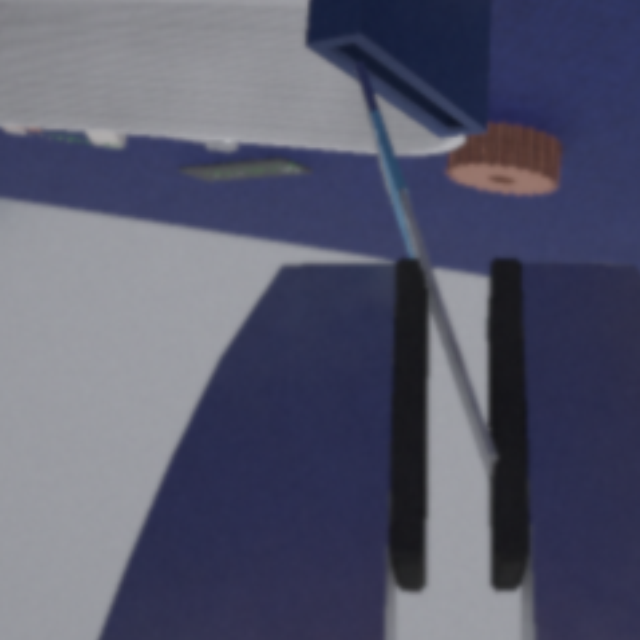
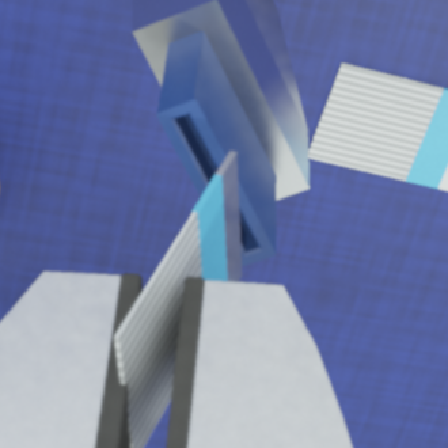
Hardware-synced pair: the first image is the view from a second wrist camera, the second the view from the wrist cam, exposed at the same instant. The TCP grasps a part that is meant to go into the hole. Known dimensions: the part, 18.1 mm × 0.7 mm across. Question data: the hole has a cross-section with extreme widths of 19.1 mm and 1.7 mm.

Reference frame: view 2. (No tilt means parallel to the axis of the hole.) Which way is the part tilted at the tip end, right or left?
Right
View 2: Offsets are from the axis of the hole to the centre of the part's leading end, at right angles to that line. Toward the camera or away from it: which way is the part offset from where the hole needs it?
Away
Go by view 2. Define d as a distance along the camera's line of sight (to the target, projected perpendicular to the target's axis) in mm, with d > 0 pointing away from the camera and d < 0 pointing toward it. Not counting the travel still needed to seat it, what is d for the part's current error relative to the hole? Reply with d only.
1.5
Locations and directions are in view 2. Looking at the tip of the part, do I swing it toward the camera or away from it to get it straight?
Away
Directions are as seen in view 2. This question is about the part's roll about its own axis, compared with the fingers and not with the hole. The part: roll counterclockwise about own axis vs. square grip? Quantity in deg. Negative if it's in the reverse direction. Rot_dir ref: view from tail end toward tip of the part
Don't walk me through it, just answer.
+3
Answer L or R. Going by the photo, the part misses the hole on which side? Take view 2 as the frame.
R
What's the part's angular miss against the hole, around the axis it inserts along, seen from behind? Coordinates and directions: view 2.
23 degrees clockwise
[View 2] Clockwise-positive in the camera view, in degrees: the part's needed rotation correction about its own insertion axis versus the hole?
-23°
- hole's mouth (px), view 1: [405, 92]
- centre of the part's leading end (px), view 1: [373, 123]
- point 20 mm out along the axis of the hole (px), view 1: [393, 349]
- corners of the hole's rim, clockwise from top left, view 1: [332, 48], [352, 45], [465, 129], [448, 131]
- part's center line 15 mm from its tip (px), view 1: [435, 303]
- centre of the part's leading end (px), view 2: [236, 215]
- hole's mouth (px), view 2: [218, 186]
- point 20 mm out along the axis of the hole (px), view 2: [209, 299]
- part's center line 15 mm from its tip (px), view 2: [180, 309]
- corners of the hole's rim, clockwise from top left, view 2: [174, 120], [188, 115], [259, 249], [245, 253]
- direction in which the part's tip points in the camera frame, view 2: [0.39, -0.61, 0.69]
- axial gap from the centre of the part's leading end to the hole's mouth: 3.2 mm
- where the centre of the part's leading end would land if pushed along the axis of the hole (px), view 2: [237, 199]
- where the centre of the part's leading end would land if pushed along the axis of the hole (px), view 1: [376, 84]
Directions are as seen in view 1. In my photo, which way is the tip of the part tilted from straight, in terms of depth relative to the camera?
Away from the camera
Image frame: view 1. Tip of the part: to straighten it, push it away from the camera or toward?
Toward
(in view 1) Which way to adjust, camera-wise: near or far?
Far.
